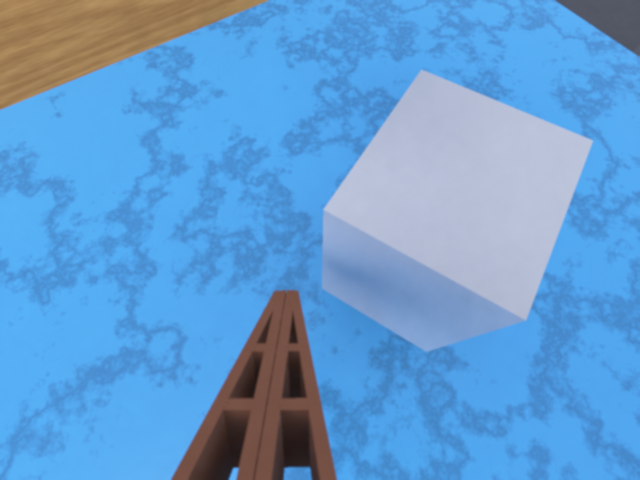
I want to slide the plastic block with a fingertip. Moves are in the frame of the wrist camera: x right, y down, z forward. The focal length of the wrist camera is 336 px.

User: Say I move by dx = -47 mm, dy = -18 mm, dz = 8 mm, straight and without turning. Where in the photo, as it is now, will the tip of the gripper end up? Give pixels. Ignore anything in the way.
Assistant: (148, 252)

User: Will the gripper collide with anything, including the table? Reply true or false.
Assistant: false

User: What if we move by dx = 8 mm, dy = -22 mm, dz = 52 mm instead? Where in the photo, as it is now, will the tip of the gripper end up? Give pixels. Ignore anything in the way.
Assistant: (315, 239)

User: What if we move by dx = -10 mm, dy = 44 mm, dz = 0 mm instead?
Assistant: (255, 454)

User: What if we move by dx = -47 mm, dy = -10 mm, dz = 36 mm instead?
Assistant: (182, 269)

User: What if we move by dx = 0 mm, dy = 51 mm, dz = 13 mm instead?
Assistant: (291, 450)
